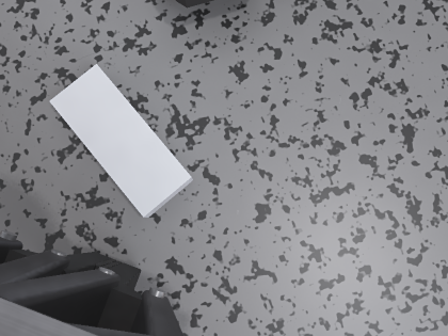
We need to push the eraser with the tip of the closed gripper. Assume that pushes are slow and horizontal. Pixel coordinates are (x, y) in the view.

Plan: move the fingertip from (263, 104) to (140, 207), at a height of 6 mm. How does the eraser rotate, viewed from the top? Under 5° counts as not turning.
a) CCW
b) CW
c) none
b
